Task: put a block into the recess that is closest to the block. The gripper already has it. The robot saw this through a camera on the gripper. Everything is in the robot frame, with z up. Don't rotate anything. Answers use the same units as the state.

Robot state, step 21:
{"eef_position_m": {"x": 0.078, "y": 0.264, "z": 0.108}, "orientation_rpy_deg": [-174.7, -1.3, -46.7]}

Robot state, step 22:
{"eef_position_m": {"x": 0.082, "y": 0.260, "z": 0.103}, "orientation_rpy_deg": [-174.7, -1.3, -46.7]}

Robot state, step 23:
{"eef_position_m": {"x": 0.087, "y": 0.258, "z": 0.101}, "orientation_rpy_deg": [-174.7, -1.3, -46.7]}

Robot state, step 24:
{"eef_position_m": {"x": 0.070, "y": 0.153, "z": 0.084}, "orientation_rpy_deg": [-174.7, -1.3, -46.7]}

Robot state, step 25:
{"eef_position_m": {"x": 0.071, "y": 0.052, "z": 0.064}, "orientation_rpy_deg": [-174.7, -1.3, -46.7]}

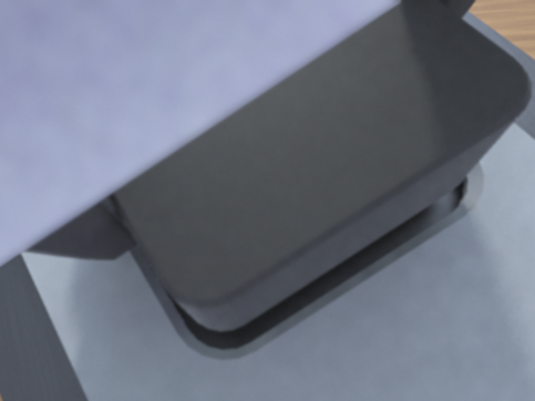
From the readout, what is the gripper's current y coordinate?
0.052
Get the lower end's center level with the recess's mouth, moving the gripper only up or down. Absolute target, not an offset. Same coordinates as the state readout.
{"x": 0.071, "y": 0.052, "z": 0.063}
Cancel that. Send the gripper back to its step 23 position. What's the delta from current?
{"x": 0.016, "y": 0.206, "z": 0.037}
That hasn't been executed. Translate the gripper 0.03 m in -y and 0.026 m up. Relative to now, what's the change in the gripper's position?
{"x": 0.000, "y": -0.030, "z": 0.026}
